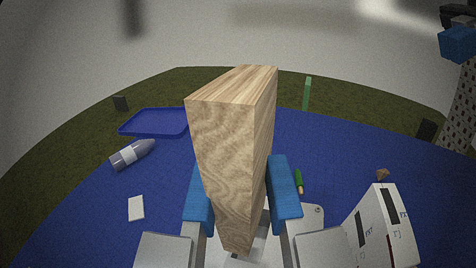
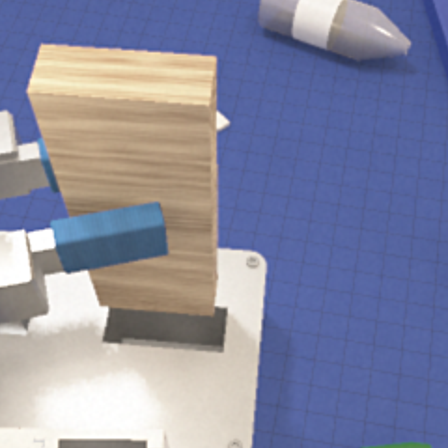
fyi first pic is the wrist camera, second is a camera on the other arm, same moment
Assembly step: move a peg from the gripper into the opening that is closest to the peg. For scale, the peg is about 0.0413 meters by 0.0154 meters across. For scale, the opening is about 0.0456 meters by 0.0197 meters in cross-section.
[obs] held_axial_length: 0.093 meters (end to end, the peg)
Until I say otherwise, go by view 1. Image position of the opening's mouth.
(253,233)
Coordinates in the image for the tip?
(245,226)
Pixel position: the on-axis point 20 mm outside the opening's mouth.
(255,221)
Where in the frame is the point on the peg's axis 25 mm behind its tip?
(246,207)
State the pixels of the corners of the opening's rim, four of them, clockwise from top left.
(249,205), (273,210), (258,264), (230,257)
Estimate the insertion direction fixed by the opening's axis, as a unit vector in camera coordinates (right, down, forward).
[0.04, 0.83, 0.56]
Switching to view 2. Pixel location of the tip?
(159,293)
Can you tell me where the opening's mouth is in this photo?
(165,324)
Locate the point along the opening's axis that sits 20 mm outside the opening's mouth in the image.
(161,296)
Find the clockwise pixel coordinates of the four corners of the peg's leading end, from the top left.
(106,270), (217,279), (213,316), (99,306)
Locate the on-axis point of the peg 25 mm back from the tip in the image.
(152,251)
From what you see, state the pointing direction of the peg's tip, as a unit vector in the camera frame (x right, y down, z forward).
[0.00, 0.40, 0.92]
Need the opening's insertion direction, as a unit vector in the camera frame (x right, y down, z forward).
[0.00, 0.40, 0.92]
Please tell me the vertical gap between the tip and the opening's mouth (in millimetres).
13.3
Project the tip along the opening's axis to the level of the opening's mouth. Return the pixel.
(162,312)
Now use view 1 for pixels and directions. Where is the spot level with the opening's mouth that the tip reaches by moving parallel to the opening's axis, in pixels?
(246,233)
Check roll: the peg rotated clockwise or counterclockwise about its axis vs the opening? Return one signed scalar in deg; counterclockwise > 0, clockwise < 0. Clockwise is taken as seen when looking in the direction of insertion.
0
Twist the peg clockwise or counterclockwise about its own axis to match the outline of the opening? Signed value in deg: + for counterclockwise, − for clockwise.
0
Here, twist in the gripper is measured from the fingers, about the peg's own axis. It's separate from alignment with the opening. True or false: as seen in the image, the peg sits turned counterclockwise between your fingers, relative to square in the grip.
False
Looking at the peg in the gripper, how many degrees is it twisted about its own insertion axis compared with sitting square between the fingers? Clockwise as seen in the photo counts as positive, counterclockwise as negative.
19°
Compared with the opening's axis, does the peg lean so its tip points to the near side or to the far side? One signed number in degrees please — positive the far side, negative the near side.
0
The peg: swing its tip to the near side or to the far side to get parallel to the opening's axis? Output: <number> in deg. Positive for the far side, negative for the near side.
0
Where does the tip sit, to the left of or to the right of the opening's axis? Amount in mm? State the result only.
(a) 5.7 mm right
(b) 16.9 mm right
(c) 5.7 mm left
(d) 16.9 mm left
c
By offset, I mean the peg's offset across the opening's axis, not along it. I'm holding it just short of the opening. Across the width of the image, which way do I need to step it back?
To the right.
